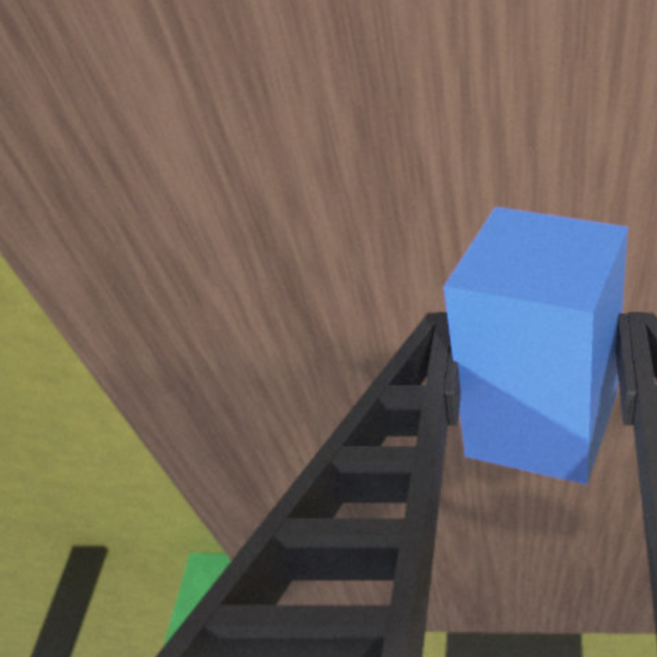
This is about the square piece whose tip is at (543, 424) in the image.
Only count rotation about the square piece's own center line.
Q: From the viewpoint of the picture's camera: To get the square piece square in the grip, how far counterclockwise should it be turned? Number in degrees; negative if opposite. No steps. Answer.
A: 17.2
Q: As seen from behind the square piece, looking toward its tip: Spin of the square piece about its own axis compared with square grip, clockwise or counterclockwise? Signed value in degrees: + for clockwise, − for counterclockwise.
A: 17.2
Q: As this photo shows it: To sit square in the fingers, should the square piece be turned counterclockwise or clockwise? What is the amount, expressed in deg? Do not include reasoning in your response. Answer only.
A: counterclockwise, 17.2°
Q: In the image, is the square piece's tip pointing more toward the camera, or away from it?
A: away
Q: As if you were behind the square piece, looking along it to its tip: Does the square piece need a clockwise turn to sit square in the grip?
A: no
